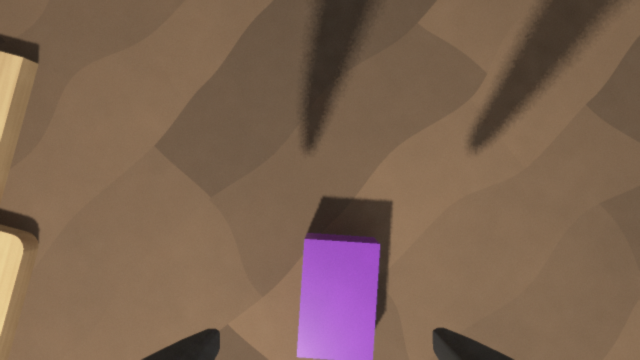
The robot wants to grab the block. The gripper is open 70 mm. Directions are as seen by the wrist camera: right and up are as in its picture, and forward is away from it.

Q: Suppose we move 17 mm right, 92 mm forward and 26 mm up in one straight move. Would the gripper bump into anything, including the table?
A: No
